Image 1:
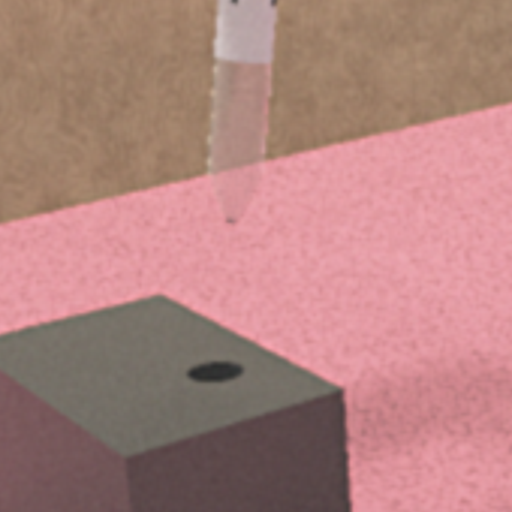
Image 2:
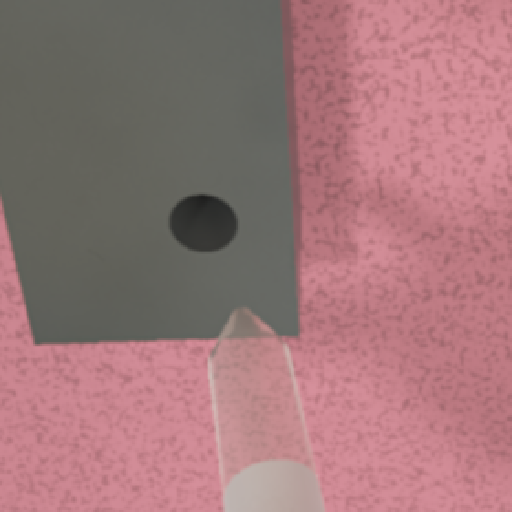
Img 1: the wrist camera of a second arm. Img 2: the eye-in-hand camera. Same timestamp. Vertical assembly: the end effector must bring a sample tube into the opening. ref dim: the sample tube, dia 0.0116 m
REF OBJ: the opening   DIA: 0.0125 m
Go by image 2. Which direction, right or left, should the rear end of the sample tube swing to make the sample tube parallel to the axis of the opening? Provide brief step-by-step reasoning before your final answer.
Leading end at (241, 315)
30 mm back along its center line: (266, 465)
If it were straight, that would be at (226, 463)
The difference has a component of 40.3 px right
At about 8.03 px/mm, that's 40.3 / 8.03 = 5.0 mm
Its rear end leans asin(5.0 / 30) = 10° that way, so its leading end points left
Final answer: Left
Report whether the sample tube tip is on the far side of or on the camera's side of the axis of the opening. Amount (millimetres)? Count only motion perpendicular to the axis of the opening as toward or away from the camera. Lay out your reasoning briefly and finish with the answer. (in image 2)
Image 2: leading end at (241, 315), opening at (203, 223)
Image 1: leading end at (231, 222), opening at (215, 372)
Let g be the gap along the axis, d the offset away from image 2's camera, and s the offset to the right in image 2
s ≈ 8.3 mm
In image 2 it looks 12.6 mm out along the axis: 0.54 g + 0.84 d - 0.04 s = 12.6
In image 1 it looks 31.9 mm out along the axis: 0.93 g - 0.36 d + 0.1 s = 31.9
Solving: g = 31.5 mm, d = -4.9 mm
Final answer: 4.9 mm to the camera's side
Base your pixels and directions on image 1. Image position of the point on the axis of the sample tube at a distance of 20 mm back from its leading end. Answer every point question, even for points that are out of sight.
(238, 129)
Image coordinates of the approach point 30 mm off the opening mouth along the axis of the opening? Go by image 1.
(202, 241)
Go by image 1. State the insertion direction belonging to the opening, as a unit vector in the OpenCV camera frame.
[0.03, 0.90, 0.44]
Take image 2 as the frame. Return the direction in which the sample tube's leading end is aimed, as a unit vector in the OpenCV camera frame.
[-0.17, -0.51, 0.85]
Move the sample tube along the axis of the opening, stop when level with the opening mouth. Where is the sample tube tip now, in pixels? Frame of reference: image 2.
(252, 207)
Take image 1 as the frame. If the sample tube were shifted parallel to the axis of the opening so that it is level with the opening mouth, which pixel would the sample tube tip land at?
(244, 357)
